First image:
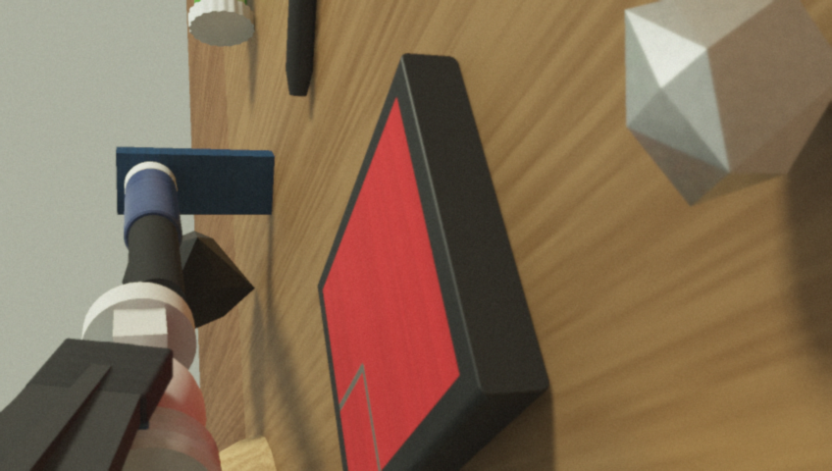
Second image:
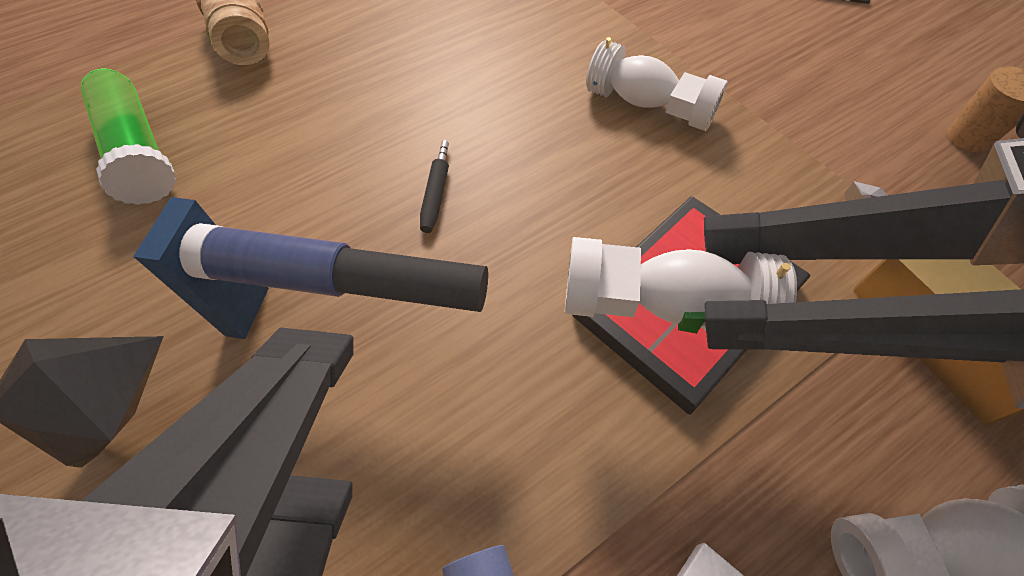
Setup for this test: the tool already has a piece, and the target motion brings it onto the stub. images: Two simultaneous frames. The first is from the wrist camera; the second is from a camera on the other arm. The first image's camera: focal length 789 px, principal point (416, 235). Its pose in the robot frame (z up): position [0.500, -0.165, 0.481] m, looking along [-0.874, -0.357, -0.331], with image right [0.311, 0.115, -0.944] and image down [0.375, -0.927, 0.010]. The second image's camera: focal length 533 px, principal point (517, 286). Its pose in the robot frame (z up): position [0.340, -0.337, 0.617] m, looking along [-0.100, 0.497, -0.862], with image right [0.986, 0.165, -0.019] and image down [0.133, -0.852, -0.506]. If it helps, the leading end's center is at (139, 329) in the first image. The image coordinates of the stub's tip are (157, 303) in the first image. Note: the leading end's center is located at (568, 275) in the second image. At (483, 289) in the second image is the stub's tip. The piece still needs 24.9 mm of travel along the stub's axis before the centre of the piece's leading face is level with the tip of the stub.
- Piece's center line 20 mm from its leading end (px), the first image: (140, 375)
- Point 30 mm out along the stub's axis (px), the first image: (160, 365)
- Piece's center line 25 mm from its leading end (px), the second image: (653, 284)
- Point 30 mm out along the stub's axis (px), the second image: (582, 302)
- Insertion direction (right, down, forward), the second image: [-0.99, -0.13, 0.10]
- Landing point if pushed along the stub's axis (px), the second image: (486, 264)
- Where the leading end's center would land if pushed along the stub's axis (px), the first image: (139, 281)
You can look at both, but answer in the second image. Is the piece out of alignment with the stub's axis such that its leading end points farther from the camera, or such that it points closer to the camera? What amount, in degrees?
1° closer
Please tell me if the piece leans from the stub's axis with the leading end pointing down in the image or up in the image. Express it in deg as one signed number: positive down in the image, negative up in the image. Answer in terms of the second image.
2
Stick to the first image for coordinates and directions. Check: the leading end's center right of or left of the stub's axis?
Left
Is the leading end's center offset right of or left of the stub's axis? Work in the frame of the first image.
Left
